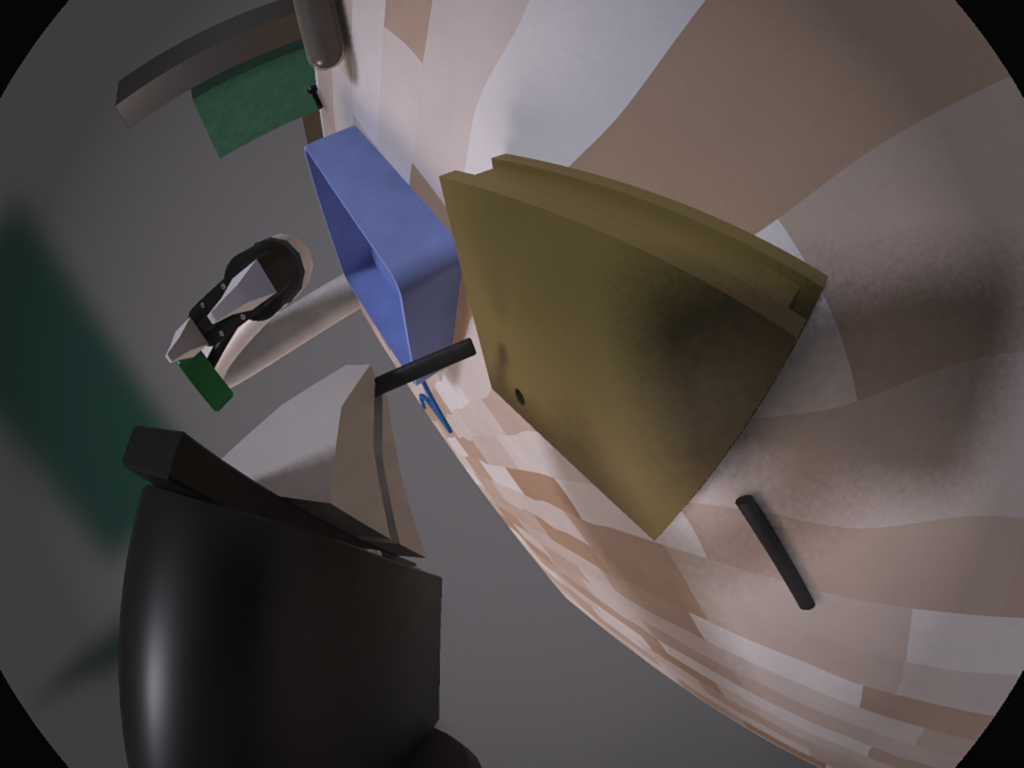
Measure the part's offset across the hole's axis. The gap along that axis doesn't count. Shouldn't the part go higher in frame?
No

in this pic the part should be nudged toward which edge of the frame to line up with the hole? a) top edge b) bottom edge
b

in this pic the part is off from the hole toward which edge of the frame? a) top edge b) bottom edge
a

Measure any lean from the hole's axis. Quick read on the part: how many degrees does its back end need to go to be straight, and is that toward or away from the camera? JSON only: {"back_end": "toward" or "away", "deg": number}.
{"back_end": "toward", "deg": 14}

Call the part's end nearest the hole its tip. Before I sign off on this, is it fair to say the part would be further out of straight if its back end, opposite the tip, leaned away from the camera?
Yes

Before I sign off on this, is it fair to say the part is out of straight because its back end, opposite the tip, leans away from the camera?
Yes

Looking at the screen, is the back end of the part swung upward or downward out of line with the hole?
upward

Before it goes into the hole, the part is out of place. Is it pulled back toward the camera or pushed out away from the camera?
Pulled back

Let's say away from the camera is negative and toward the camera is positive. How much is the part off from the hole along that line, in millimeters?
+20.5 mm
